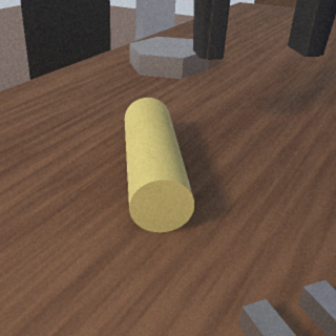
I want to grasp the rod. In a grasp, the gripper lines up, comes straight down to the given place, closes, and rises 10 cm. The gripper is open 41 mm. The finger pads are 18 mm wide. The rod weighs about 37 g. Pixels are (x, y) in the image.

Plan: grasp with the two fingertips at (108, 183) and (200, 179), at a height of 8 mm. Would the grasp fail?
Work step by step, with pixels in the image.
Way in: clear.
The fingers overlap it by 17 mm from their tips.
Width at the pads: 25 mm
Once gripped, the pads press on it head-on.
Weight: about 37 g
Center of mass: (153, 154), 16 mm horizontally from the middle of where it's gripped
The pads can hold that.
Answer: No
